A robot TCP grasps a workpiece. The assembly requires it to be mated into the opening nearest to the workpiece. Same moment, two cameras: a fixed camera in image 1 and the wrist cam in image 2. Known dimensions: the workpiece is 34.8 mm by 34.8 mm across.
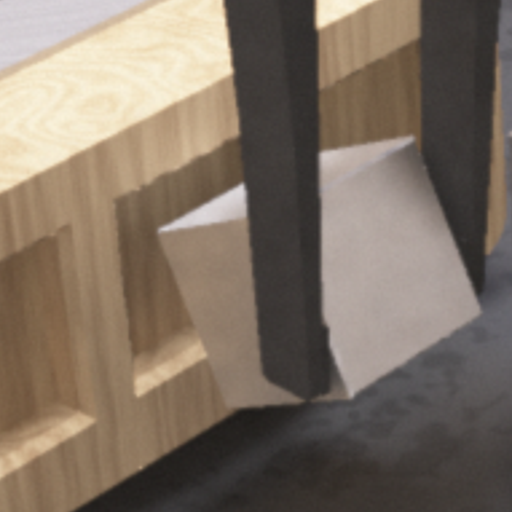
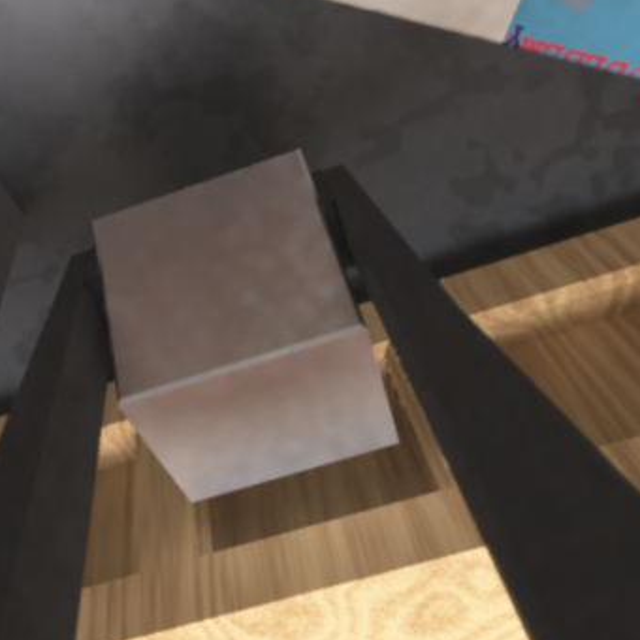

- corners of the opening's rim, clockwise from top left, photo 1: [121, 205], [266, 128], [282, 301], [142, 383]

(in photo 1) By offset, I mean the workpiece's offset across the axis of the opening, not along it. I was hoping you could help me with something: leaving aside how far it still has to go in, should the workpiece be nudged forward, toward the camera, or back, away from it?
forward

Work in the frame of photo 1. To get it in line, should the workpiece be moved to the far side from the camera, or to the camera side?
To the camera side, 3.6 mm.
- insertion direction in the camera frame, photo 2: [0.35, 0.84, 0.41]
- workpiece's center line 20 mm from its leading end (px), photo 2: [241, 323]
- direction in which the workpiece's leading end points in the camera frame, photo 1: [-0.61, 0.12, 0.79]
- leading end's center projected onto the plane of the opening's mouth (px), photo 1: [215, 264]
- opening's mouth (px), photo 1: [205, 255]

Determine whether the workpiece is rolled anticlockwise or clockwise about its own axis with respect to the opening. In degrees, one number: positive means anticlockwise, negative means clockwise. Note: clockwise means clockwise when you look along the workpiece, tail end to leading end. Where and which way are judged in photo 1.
0.0
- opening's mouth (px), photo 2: [302, 438]
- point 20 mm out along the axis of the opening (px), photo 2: [268, 348]
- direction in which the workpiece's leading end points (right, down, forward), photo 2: [0.32, 0.59, 0.74]
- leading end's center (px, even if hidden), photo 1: [257, 281]
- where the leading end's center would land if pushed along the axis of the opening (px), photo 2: [287, 431]

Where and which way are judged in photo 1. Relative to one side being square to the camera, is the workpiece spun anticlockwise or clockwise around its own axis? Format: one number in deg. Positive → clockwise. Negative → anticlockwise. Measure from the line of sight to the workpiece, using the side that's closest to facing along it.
-18.0

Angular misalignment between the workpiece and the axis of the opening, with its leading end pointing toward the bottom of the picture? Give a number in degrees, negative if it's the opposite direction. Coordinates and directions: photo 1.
+18.1

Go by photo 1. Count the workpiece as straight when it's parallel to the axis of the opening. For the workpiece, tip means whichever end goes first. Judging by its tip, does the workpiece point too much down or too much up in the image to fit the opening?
down
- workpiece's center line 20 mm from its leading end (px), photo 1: [326, 272]
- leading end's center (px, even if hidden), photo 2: [269, 383]
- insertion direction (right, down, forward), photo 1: [-0.70, -0.26, 0.67]
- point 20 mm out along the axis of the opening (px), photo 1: [282, 287]

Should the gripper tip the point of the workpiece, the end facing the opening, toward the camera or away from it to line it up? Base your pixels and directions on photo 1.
Toward the camera

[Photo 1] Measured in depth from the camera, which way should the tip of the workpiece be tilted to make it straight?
Toward the camera
